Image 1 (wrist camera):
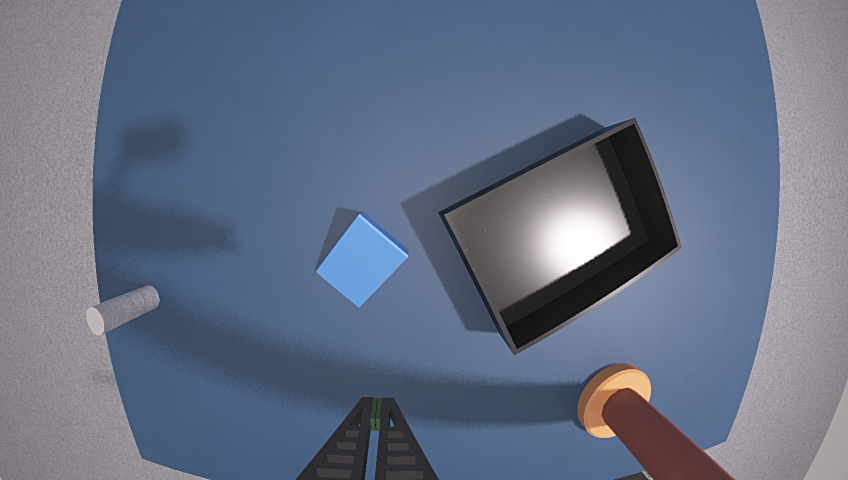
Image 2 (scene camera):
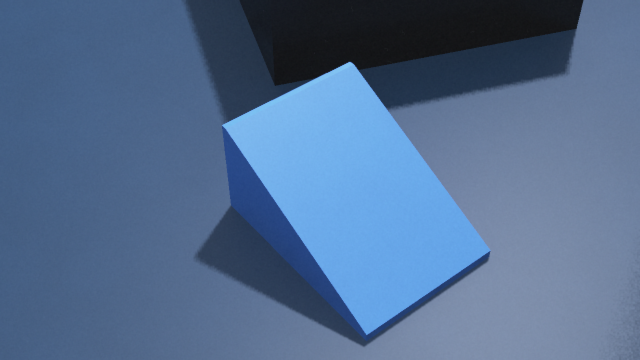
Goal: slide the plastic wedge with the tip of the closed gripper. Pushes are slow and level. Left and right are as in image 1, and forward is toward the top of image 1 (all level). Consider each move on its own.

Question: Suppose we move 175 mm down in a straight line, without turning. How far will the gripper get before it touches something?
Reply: All the way

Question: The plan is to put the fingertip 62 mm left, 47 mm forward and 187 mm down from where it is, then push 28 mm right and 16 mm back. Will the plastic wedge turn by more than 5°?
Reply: No.

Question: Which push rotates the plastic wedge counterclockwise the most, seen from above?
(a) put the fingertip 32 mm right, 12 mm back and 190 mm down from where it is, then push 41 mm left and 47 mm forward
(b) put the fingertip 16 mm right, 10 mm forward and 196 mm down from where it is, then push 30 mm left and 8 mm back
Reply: (a)
